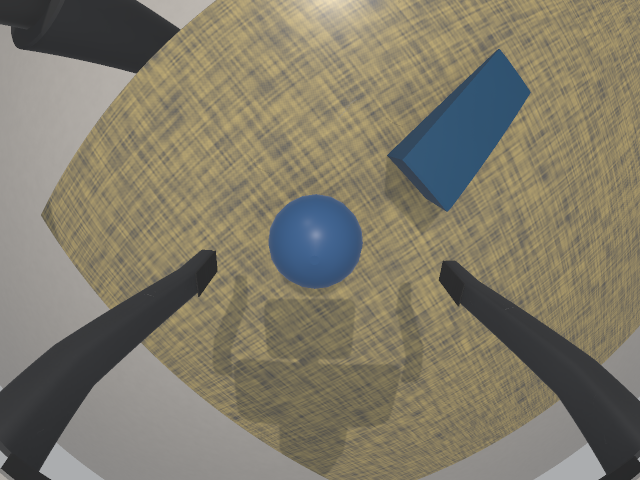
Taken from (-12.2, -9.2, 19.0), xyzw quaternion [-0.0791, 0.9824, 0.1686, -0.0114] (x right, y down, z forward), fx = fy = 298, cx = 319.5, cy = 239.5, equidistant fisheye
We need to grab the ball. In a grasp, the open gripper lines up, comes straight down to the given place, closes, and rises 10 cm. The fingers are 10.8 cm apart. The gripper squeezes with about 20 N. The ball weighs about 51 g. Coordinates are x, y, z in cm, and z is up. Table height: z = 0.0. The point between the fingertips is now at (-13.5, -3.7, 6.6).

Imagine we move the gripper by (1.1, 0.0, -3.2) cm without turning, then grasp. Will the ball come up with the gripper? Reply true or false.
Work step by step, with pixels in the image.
Open fingertips: (216, 236) and (403, 244)
Their height above the table: 3.4 cm
Way in: clear.
The fingers overlap it by 2.1 cm from their tips.
Width at the pads: 5.2 cm
Once gripped, the pads press on it about 10° from head-on.
Weight: about 51 g
Center of mass: (315, 241), 0.3 cm horizontally from the middle of where it's gripped
The pads can hold that.
Answer: true
